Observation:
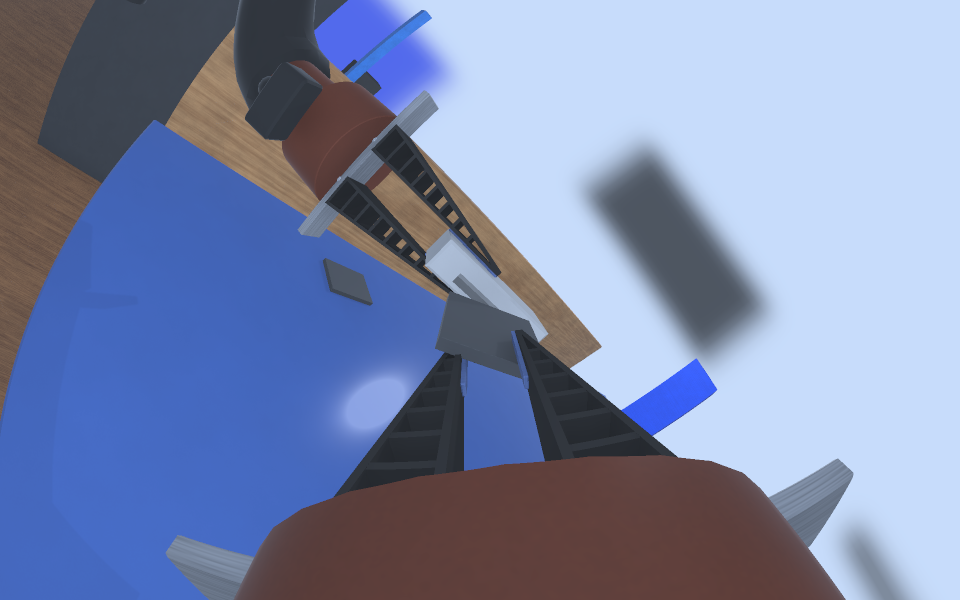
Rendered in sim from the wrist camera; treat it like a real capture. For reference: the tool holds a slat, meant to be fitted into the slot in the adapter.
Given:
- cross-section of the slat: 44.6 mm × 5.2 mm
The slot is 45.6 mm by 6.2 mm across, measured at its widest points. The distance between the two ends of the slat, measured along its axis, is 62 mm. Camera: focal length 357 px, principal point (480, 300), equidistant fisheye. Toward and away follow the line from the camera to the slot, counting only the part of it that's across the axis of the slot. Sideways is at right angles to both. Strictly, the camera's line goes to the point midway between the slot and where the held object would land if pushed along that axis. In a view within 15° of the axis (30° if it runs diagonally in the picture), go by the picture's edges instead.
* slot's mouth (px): (486, 305)
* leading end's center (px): (488, 310)
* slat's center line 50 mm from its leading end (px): (493, 349)
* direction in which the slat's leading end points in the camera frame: [-0.02, -0.28, 0.96]
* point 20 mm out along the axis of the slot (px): (492, 319)
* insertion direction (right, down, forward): [-0.12, -0.35, 0.93]
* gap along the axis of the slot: 7.9 mm
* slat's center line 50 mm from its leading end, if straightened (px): (506, 357)
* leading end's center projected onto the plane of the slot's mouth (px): (486, 305)

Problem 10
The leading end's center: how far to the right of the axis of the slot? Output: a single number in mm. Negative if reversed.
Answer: 0.0

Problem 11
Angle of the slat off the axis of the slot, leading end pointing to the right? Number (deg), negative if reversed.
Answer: 4

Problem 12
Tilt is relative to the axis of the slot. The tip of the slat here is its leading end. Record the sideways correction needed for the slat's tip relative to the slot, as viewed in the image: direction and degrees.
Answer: Left, 4°

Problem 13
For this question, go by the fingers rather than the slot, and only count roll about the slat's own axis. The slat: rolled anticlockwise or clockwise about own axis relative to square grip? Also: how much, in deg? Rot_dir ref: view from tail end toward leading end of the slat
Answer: clockwise, 29°

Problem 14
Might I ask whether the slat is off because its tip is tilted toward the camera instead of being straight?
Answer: No

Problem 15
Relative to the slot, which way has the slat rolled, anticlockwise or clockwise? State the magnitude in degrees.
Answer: anticlockwise, 24°

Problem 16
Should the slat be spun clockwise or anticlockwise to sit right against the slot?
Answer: clockwise
